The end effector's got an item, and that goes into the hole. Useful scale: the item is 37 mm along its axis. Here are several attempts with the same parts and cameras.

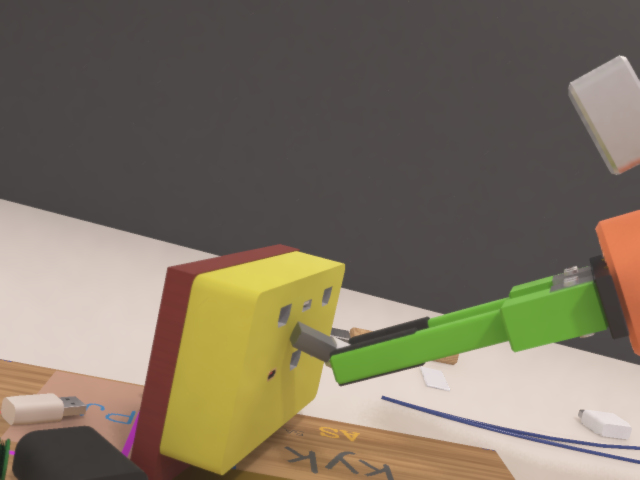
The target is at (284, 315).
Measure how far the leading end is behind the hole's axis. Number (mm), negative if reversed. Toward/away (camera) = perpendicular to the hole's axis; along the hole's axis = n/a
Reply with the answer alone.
+10.4
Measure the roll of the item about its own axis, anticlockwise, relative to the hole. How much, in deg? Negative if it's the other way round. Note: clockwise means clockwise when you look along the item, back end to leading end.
-1
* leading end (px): (295, 334)
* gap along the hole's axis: 4.0 mm

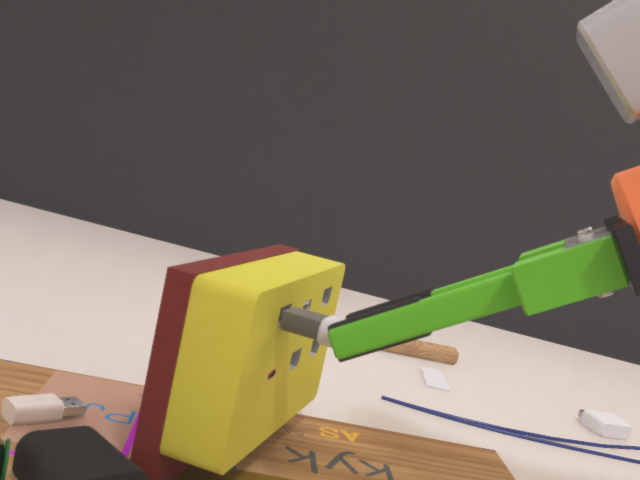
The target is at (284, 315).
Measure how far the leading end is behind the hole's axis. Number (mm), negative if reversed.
-3.1
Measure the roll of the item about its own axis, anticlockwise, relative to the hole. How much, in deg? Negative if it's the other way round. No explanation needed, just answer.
0
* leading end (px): (286, 318)
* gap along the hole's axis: 2.3 mm
